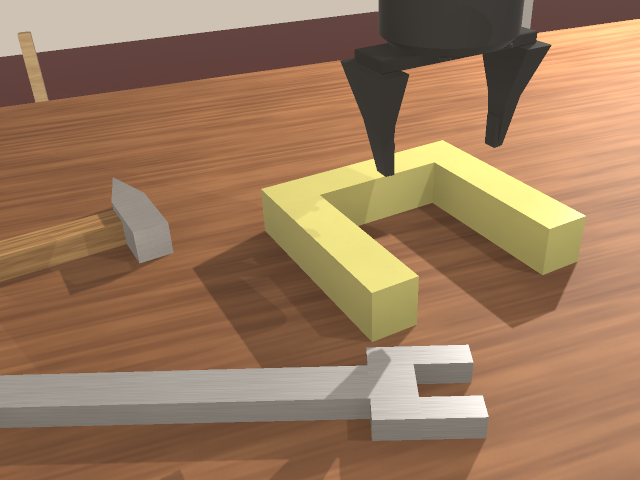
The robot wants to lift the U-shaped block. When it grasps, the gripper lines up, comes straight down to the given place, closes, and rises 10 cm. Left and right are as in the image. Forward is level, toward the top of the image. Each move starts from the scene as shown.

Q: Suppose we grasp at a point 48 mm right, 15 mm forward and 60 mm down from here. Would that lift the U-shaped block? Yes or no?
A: Yes

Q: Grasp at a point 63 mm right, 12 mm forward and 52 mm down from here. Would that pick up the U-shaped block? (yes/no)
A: yes

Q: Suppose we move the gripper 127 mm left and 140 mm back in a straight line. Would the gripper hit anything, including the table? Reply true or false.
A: false

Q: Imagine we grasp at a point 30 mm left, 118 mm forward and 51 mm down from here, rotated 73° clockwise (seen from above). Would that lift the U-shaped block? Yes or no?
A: No

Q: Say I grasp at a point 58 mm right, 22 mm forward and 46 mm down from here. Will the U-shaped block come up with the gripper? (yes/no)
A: yes

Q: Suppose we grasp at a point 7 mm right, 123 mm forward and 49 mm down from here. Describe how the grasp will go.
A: The fingers miss it, and close on air.
